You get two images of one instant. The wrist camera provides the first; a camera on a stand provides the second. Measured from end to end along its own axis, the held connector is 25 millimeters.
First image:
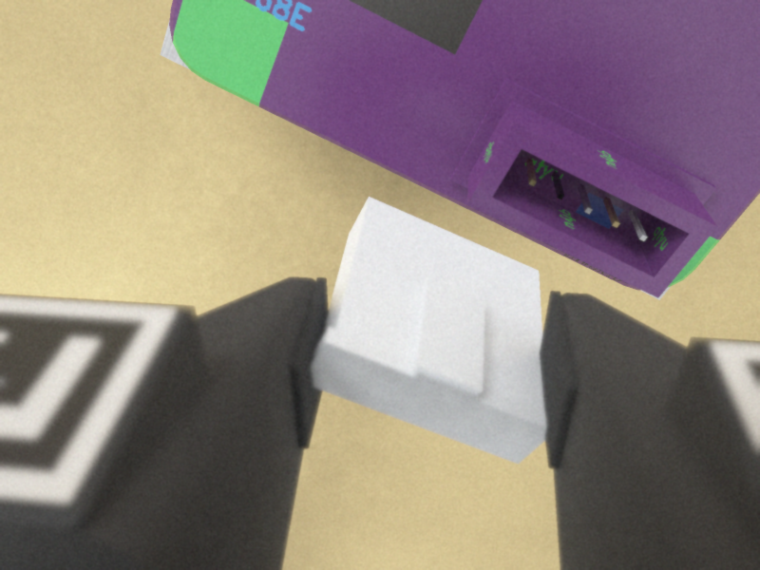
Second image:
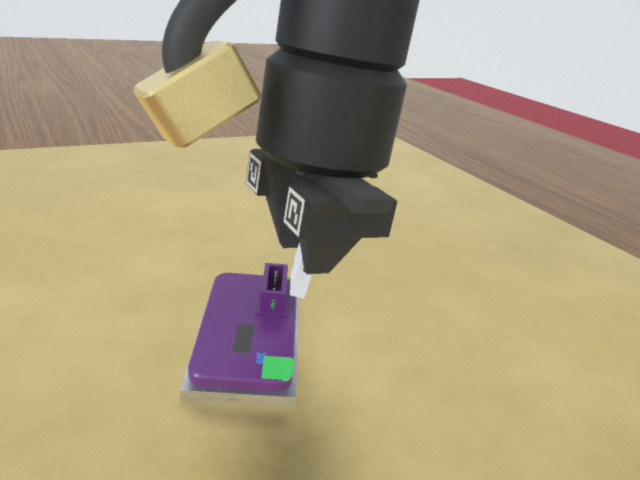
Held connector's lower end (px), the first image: x=443, y=250
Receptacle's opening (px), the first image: x=590, y=215
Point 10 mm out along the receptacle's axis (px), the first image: x=601, y=250
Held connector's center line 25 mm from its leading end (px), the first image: x=428, y=406
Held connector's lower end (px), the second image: x=297, y=285
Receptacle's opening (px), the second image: x=275, y=277
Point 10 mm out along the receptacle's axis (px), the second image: x=276, y=260
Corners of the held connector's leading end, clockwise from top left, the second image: x=291, y=273, x=303, y=276, x=303, y=299, x=289, y=295
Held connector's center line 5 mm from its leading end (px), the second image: x=300, y=276
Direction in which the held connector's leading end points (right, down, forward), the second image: [-0.29, 0.89, 0.34]
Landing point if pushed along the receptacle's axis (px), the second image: x=296, y=295
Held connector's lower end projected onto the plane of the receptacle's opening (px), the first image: x=446, y=232
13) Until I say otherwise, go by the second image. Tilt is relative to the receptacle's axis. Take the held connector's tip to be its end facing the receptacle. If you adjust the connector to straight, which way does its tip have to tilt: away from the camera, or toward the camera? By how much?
Away from the camera, 5 degrees
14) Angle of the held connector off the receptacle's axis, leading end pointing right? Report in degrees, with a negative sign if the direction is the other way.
-12
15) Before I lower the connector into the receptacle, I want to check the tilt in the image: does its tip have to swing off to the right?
Yes
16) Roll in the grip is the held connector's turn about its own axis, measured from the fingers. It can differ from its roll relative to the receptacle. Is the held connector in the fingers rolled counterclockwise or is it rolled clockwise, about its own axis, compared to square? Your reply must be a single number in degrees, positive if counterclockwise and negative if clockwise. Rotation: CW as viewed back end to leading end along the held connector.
-24
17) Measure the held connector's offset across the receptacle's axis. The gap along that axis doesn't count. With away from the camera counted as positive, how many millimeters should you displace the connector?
15.3 mm
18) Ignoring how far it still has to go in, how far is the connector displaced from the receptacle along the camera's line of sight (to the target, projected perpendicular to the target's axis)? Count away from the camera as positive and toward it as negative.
-15.3 mm
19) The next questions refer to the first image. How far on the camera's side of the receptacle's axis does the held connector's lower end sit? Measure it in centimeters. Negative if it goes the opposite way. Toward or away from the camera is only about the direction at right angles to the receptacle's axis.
-0.04
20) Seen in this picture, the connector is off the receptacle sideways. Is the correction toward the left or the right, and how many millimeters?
Toward the right, 18.9 mm
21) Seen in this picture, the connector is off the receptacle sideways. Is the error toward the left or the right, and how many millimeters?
Toward the left, 18.9 mm
